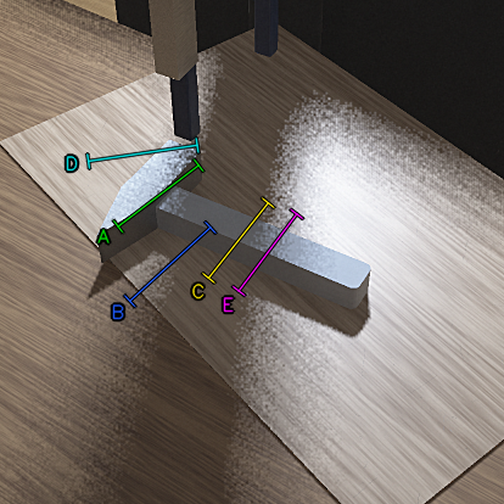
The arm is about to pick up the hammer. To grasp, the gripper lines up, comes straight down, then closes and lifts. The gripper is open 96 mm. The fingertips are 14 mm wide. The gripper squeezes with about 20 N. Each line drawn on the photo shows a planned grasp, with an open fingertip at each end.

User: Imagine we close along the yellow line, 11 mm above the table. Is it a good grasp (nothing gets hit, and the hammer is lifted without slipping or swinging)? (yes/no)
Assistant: no
